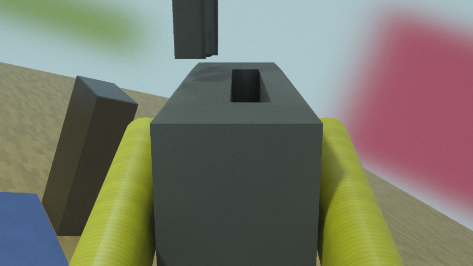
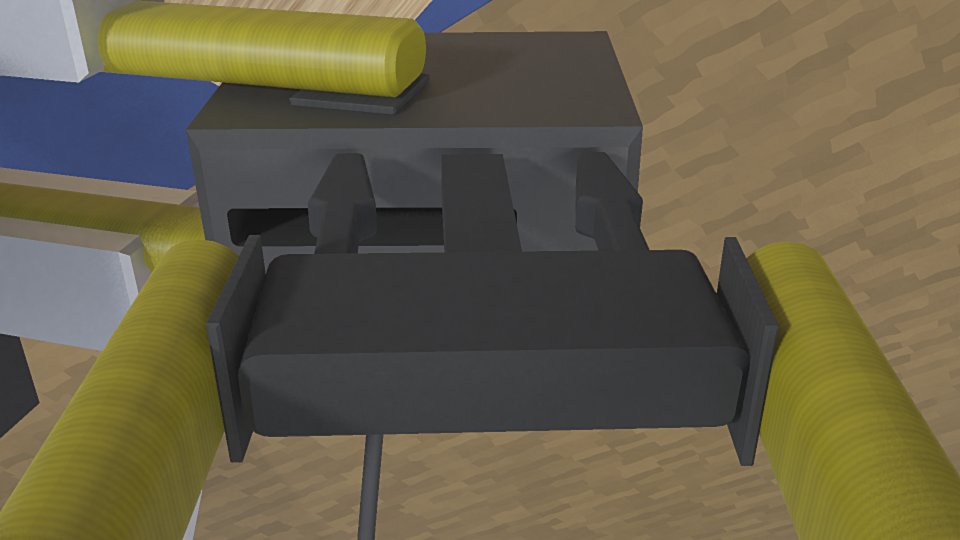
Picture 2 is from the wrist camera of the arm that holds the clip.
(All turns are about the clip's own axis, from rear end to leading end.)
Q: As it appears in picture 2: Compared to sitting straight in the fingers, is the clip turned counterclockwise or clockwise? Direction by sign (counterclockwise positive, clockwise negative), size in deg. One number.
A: -1
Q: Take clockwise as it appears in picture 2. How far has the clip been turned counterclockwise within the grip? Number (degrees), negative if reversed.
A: -1
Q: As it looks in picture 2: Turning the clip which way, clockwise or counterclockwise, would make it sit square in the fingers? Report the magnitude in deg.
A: 1 degree counterclockwise
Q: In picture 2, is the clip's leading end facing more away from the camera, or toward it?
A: away
